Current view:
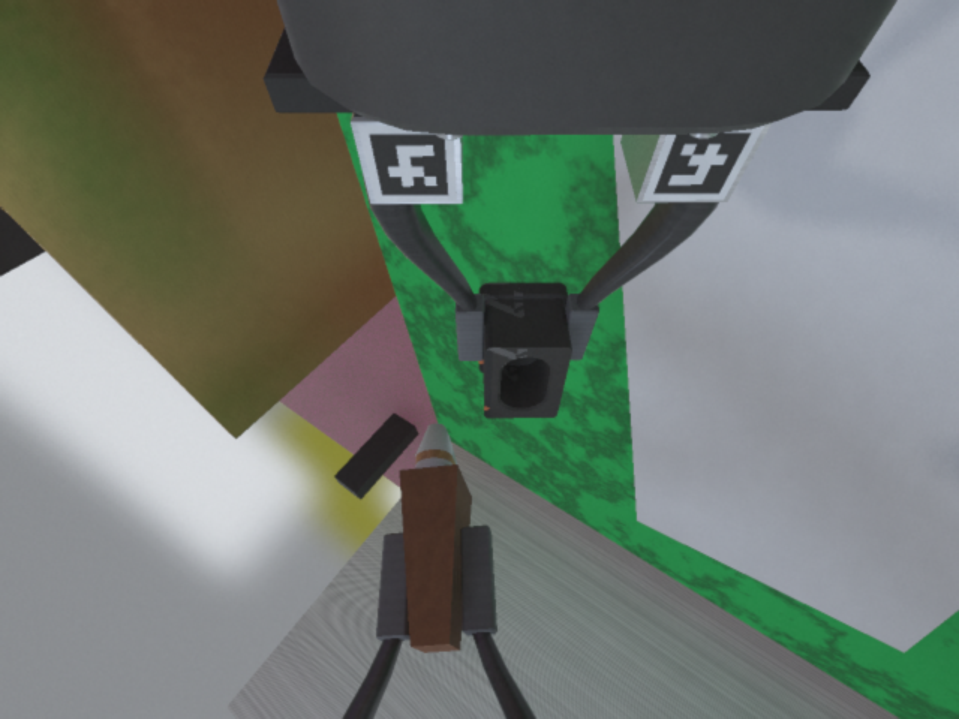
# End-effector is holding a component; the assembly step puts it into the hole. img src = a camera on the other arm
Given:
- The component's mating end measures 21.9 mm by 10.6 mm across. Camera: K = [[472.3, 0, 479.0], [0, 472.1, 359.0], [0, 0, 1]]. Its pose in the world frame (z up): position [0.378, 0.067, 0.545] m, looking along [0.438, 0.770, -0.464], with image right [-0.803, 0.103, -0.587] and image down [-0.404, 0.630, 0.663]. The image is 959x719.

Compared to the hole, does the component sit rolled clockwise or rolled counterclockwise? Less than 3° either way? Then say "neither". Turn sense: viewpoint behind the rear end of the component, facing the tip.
Counterclockwise
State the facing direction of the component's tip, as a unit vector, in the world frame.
[0.62, -0.04, -0.78]
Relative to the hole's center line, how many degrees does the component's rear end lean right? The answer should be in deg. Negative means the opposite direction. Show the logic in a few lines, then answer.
Tip at [438, 432]
50 mm back along its center line: [436, 607]
If it were straight, that would be at [429, 606]
The difference has a component of 6.6 px right
At about 3.97 px/mm, that's 6.6 / 3.97 = 1.7 mm
Its rear end leans asin(1.7 / 50) = 2° that way, so its tip points left
Answer: 2
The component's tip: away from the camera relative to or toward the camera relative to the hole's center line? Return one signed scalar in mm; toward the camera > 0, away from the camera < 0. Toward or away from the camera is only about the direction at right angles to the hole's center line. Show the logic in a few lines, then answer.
Tip at [438, 432], hole at [524, 386]
Gap along the axis ≈ 2.9 mm
Pushed straight in, it lands at [439, 424]
Its miss has a component of 36.7 px away from the camera
Scale that way ≈ 1.83 px/mm
Offset = 36.7 / 1.83 = 20.1 mm
Answer: -20.1
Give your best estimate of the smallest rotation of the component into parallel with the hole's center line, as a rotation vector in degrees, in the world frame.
[2, 2, 1]
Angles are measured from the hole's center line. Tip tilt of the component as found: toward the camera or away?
As found, the tip is tilted 2° toward the camera.
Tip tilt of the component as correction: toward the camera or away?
As correction, the tip should be tilted 2° away from the camera.
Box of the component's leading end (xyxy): [427, 423, 449, 440]
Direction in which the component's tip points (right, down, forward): [-0.04, -0.80, 0.60]
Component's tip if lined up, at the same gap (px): [525, 394]
